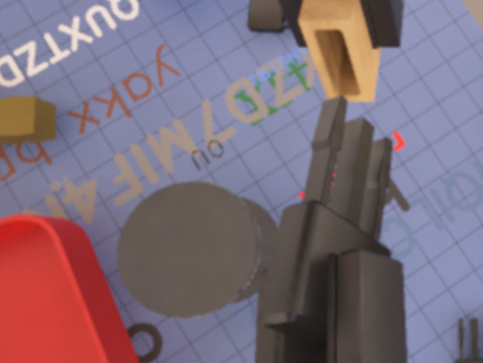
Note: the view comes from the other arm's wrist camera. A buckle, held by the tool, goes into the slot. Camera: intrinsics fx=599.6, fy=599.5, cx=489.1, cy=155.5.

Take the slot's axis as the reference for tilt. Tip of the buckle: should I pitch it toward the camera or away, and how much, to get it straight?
Away, 2°
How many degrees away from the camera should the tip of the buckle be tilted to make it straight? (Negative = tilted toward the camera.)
2°
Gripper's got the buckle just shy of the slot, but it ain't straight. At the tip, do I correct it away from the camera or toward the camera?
Away
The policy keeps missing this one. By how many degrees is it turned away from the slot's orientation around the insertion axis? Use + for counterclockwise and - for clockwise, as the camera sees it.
25°
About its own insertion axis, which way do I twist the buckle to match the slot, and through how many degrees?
Clockwise, through 25 degrees.
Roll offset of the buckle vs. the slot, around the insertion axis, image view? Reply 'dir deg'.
ccw 25
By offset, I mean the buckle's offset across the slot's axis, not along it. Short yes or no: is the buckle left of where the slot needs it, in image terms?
No
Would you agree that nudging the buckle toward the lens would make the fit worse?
No
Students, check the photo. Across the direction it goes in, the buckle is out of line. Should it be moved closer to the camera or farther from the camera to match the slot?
Closer
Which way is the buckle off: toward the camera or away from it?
Away from the camera, 1.3 mm.
